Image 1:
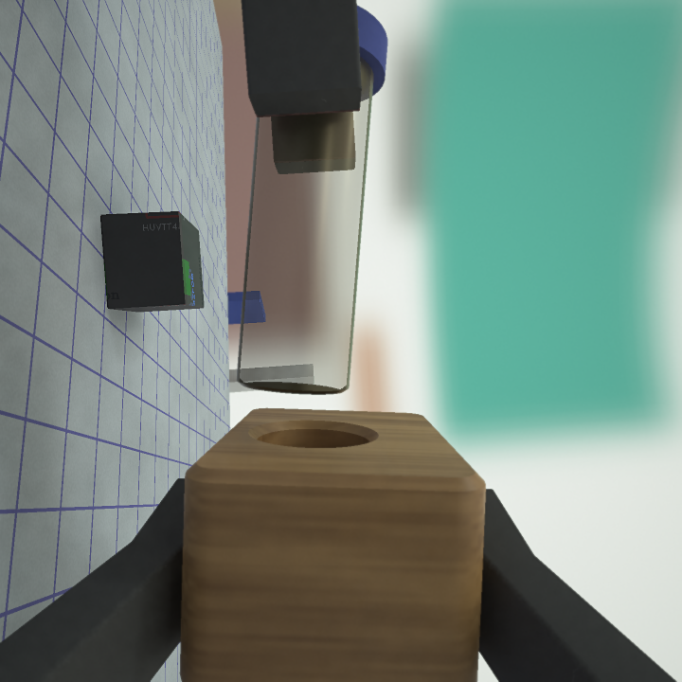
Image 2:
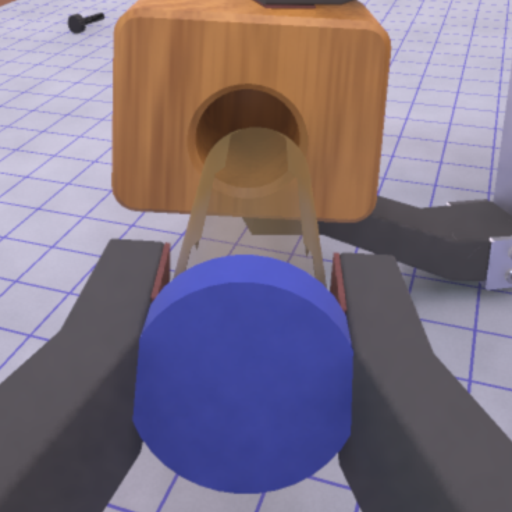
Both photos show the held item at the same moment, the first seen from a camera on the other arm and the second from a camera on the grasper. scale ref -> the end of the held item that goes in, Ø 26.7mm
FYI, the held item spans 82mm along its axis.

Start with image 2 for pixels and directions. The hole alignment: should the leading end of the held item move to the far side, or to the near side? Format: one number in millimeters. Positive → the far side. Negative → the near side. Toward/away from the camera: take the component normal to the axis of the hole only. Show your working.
Image 2: leading end at (256, 178), hole at (247, 142)
Image 1: leading end at (292, 387), hole at (314, 432)
Let g be the gap along the axis, d the offset away from image 2's camera, and s the offset to the right in image 2
s ≈ 2.5 mm
In image 2 it looks 8.7 mm out along the axis: 0.34 g + 0.94 d - 0.02 s = 8.7
In image 1 it looks 10.4 mm out along the axis: 0.98 g + 0.01 d - 0.21 s = 10.4
Solving: g = 11.1 mm, d = 5.3 mm
Answer: -5.3
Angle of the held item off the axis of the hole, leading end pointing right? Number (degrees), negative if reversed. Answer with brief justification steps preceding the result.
Leading end at (256, 178)
50 mm back along its center line: (250, 276)
If it were straight, that would be at (253, 287)
The difference has a component of 3.9 px left
At about 5.56 px/mm, that's 3.9 / 5.56 = 0.7 mm
Its rear end leans asin(0.7 / 50) = 1° that way, so its leading end points right
Answer: 1
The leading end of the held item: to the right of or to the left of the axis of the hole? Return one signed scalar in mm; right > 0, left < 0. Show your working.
Leading end at (256, 178), hole at (247, 142)
Gap along the axis ≈ 11.1 mm
Pushed straight in, it lands at (256, 161)
Its miss has a component of 9.5 px right
Scale that way ≈ 3.83 px/mm
Offset = 9.5 / 3.83 = 2.5 mm
Answer: 2.5
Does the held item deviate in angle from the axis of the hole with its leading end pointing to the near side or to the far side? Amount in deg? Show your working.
If it were straight, the held item would be seen about 23° from end-on
It's seen about 20° from end-on
Its rear end leans 23 - 20 = 3° to the near side, so its leading end points to the far side
Answer: 3 deg to the far side
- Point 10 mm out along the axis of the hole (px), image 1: (315, 391)
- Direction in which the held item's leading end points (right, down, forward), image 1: [-0.08, 1.00, 0.01]
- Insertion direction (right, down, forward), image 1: [-0.03, 1.00, 0.03]
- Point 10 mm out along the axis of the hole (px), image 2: (246, 156)
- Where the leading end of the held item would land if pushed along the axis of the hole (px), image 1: (291, 433)
